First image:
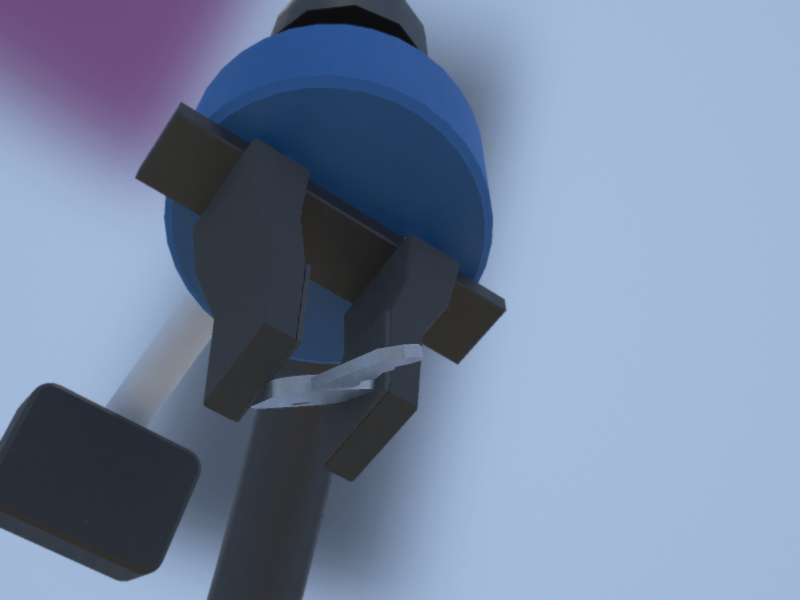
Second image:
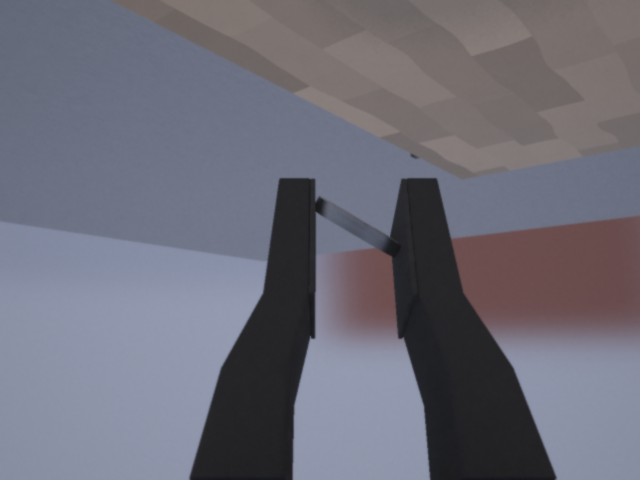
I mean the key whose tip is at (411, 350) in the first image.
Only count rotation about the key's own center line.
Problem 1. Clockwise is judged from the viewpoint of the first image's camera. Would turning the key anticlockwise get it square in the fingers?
no
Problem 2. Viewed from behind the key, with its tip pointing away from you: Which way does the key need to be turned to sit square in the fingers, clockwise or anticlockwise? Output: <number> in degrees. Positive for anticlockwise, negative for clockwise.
+30.4
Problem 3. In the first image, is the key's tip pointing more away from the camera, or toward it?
toward
